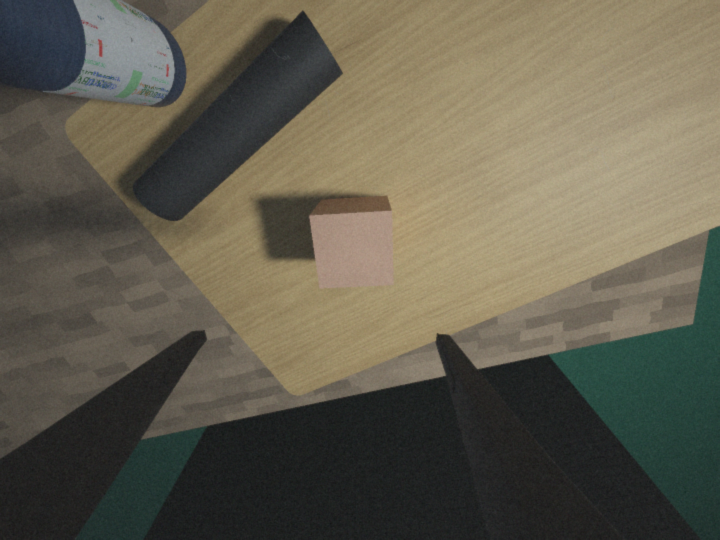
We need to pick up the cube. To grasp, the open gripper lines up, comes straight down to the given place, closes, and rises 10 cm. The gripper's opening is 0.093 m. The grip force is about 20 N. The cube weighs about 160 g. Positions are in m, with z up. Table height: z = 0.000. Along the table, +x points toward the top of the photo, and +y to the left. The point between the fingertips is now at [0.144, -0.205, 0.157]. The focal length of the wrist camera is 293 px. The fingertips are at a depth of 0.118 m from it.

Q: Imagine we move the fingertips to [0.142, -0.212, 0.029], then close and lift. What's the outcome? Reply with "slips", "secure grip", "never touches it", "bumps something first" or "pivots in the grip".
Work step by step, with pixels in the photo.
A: Open fingertips: [295, 239] and [411, 240]
Their height above the table: 0.029 m
Way in: clear.
The fingers overlap it by 0.027 m from their tips.
Width at the pads: 0.056 m
Once gripped, the pads press on it head-on.
Weight: about 160 g
Center of mass: [355, 239], 0.001 m horizontally from the middle of where it's gripped
The pads can hold that.
Answer: secure grip
